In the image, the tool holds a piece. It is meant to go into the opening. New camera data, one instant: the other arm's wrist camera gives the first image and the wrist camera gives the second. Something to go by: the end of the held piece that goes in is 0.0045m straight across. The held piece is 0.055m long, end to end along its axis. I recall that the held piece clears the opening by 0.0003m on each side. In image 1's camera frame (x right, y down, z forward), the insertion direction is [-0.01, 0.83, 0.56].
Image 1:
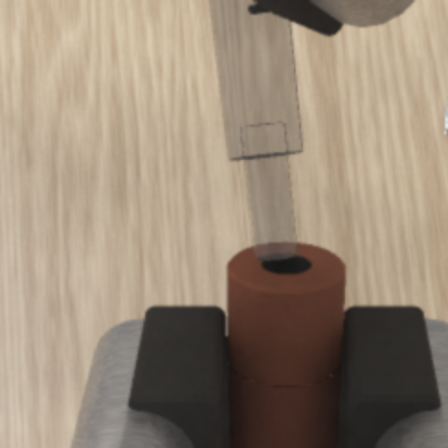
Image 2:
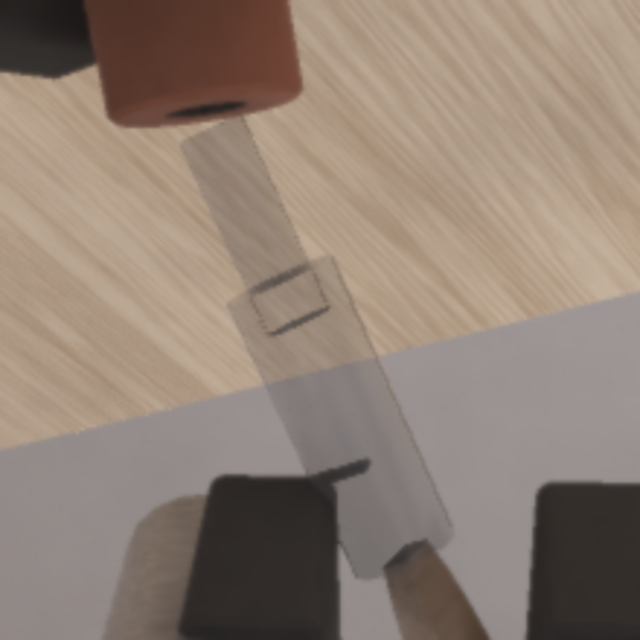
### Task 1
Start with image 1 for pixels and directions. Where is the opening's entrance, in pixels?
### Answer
(286, 264)
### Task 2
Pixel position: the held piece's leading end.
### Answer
(276, 256)
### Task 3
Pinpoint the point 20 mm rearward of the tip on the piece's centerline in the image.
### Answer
(254, 50)
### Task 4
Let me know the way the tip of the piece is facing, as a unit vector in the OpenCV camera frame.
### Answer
[0.11, 0.94, 0.32]
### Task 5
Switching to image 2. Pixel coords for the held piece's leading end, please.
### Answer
(210, 128)
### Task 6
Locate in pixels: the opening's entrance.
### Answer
(207, 110)
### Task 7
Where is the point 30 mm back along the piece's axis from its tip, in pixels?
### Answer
(402, 547)
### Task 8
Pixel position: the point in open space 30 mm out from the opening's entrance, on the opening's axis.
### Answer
(288, 569)
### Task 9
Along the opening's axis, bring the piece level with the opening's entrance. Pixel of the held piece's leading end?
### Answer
(206, 107)
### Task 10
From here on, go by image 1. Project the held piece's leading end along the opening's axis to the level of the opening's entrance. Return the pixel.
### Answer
(276, 268)
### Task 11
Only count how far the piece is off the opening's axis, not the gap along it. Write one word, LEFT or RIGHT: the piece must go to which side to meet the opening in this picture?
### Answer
RIGHT
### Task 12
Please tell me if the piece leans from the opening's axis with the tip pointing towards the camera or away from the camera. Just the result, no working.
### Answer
towards
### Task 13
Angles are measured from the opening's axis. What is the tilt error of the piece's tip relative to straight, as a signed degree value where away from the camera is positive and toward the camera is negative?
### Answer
-15°
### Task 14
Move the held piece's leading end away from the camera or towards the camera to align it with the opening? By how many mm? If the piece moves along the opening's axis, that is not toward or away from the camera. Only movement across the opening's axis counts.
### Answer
away, 1.0 mm
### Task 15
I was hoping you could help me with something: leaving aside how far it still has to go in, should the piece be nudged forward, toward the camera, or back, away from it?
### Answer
back
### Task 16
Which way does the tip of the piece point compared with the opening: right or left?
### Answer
Right
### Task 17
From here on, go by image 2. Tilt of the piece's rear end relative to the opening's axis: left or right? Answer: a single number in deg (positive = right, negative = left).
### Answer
16
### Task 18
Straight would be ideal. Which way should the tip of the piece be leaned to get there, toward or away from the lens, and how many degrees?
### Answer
Away from the lens, 6°
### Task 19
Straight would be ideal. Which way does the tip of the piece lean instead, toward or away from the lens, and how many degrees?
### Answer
Toward the lens, 6°
